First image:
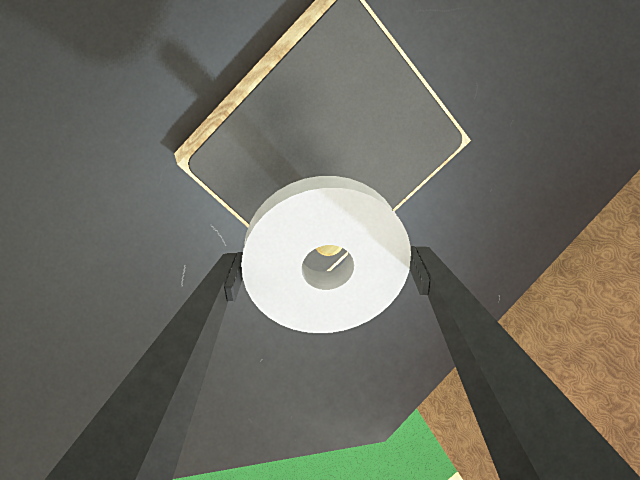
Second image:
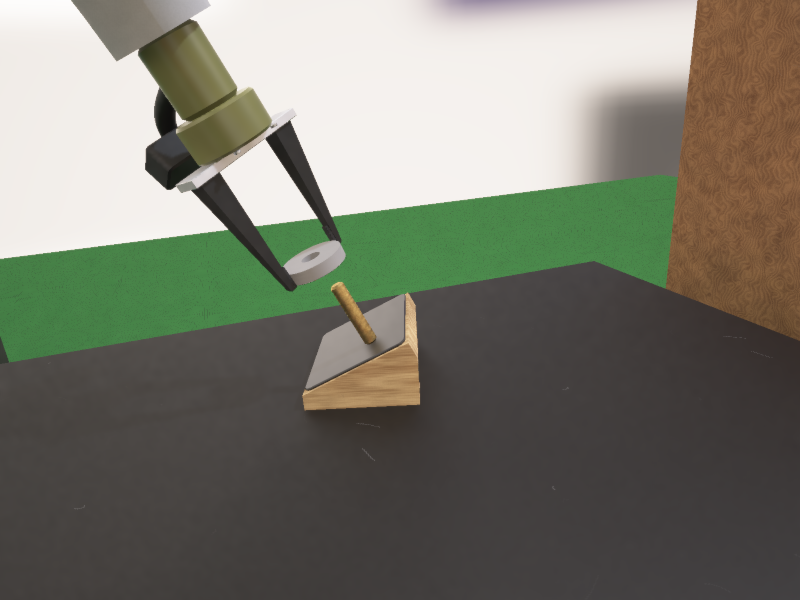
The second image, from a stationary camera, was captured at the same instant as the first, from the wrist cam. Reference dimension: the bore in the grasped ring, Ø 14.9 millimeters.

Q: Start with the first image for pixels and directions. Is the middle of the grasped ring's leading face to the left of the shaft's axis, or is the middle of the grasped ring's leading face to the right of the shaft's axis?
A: Left
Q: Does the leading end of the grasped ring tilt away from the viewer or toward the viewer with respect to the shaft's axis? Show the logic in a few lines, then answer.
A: If it were straight, the grasped ring would be seen about 22° from end-on
It's seen about 31° from end-on
Its tail end leans 31 - 22 = 9° away from the viewer, so its leading end points toward the viewer
Final answer: Toward
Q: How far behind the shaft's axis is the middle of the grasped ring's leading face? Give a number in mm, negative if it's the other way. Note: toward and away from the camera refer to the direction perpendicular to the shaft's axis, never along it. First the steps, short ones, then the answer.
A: The first image: leading end at [324, 250], shaft at [329, 243]
The second image: leading end at [316, 268], shaft at [335, 284]
Let g be the gap along the axis, d the offset away from the first image's camera, and s the offset to the right in the first image
s ≈ -2.6 mm
In the first image it looks 1.4 mm out along the axis: 0.36 g + 0.93 d + 0.03 s = 1.4
In the second image it looks 17.6 mm out along the axis: 0.98 g - 0.14 d + 0.17 s = 17.6
Solving: g = 17.7 mm, d = -5.2 mm
Final answer: -5.2
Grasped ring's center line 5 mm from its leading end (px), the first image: [326, 259]
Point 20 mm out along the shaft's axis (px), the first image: [338, 265]
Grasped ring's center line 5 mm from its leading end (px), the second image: [313, 262]
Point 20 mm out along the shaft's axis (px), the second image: [321, 261]
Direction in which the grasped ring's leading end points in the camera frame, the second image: [0.39, 0.82, 0.42]
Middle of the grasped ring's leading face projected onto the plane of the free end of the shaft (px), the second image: [329, 288]
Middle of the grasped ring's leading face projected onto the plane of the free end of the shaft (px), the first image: [317, 233]
